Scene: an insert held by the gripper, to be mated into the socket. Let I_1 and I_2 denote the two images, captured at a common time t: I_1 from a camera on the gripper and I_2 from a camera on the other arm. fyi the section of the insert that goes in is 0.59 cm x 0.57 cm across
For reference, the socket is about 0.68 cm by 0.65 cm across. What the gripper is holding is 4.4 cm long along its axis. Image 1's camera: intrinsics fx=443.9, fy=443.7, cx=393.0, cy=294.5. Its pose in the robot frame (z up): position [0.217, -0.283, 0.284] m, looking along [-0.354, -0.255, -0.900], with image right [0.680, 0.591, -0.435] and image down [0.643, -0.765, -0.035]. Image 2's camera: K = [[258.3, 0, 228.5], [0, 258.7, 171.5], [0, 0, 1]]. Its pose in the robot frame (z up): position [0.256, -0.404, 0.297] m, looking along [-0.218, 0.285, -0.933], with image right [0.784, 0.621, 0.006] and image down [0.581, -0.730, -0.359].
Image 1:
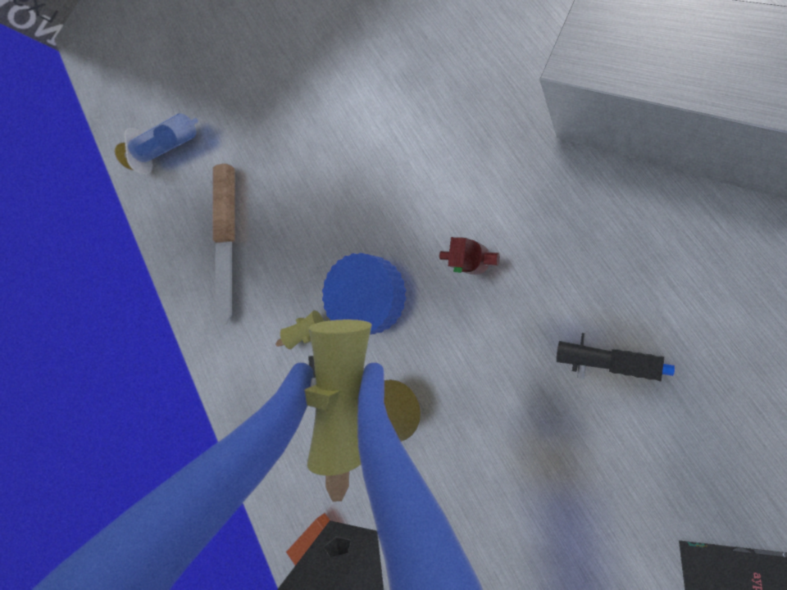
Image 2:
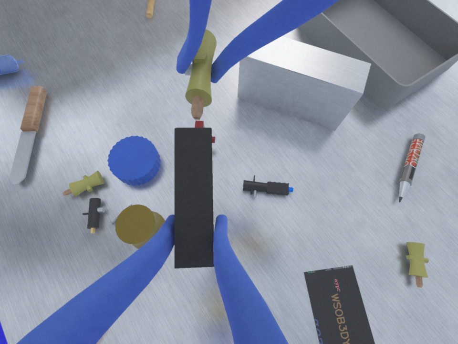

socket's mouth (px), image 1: (337, 546)
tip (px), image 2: (196, 118)
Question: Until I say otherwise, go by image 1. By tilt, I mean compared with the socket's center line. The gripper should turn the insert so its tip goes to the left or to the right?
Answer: So the tip goes to the right.
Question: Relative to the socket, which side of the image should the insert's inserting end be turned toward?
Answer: Right
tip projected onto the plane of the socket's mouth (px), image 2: (197, 142)
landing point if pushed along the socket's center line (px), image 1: (342, 539)
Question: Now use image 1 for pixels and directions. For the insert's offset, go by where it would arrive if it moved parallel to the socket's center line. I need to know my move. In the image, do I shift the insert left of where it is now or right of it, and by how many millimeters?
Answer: Left of it, 1 mm
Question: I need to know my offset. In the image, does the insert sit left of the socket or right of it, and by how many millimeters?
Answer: Right of it, 1 mm
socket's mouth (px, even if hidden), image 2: (196, 140)
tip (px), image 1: (337, 498)
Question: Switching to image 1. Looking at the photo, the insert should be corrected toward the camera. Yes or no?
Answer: Yes
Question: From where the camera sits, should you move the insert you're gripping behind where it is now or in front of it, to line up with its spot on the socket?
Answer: In front
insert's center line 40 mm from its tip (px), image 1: (340, 342)
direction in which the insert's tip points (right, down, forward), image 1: [-0.04, 0.99, 0.12]
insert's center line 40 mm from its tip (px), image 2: (203, 48)
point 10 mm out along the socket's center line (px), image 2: (196, 120)
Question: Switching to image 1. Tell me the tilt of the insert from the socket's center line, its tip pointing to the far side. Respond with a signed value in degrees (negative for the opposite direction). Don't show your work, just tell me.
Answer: -2
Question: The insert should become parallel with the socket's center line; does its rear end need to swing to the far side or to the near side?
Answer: near side
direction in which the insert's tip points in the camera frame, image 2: [-0.06, 0.97, -0.23]
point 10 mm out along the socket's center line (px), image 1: (333, 511)
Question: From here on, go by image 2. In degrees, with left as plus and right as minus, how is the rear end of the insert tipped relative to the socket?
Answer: -6°
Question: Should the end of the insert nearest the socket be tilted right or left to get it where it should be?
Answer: right
